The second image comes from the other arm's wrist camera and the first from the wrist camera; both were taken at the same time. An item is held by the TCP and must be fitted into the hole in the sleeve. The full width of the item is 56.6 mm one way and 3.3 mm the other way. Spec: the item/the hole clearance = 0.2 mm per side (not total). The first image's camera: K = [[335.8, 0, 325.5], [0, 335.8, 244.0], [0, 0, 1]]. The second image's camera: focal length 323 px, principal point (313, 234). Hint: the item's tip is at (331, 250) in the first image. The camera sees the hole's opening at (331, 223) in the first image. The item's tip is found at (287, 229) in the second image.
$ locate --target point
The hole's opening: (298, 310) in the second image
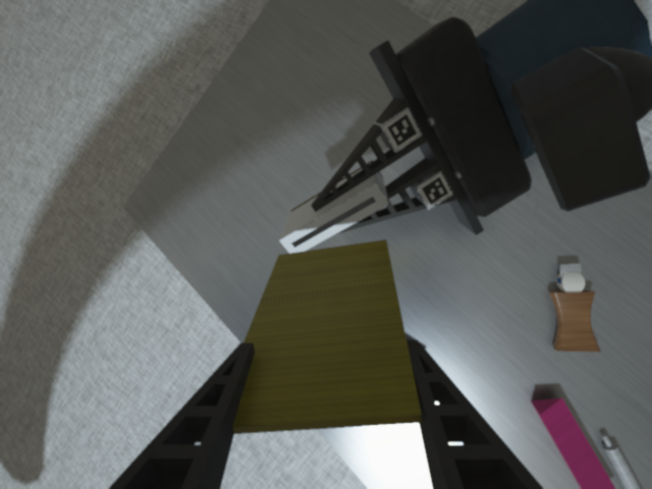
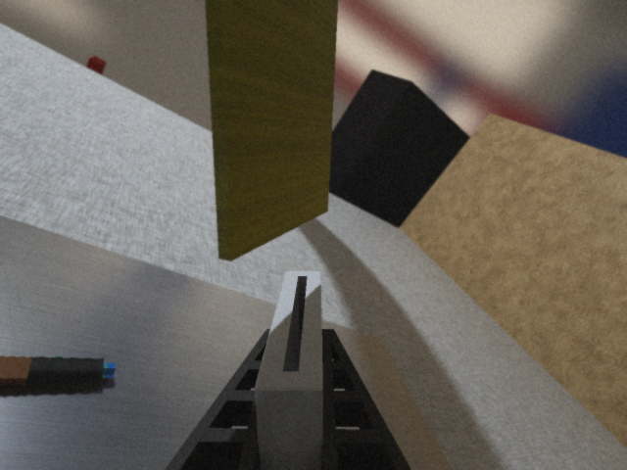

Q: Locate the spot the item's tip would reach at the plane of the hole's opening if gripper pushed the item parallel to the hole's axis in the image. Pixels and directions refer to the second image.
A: (289, 310)
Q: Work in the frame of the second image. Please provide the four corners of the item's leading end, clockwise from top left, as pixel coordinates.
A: (218, 259), (319, 210), (327, 211), (231, 261)
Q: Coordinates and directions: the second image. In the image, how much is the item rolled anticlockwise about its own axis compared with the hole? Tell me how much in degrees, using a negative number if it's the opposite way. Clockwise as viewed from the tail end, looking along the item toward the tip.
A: -23
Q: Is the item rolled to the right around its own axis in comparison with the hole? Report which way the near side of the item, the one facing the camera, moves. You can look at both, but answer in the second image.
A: No
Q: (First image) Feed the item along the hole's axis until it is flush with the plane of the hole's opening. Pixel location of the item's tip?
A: (334, 226)
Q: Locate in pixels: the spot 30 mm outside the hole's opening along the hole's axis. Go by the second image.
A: (296, 216)
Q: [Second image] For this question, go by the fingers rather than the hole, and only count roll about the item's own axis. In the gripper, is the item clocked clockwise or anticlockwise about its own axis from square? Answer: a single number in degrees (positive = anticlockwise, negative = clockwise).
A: 8
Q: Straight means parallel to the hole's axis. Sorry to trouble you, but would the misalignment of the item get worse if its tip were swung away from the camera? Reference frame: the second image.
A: Yes
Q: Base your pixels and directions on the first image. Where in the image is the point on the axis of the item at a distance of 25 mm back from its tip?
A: (328, 276)
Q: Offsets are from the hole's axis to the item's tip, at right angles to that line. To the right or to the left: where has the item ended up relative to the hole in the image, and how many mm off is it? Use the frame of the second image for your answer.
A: To the left, 3 mm
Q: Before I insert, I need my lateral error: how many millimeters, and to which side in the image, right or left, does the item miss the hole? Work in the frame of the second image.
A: 3 mm, left
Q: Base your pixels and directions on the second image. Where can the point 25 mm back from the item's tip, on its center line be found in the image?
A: (288, 139)
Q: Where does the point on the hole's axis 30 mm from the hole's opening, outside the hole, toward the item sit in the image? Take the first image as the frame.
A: (328, 250)
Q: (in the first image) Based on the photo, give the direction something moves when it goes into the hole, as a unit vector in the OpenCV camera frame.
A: [0.07, -0.50, 0.86]
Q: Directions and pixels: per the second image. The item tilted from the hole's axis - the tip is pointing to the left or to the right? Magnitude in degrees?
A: 2° left
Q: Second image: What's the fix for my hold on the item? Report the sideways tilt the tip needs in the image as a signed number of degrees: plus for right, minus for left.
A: 2°
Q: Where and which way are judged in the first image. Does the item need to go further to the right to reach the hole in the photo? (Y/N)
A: N
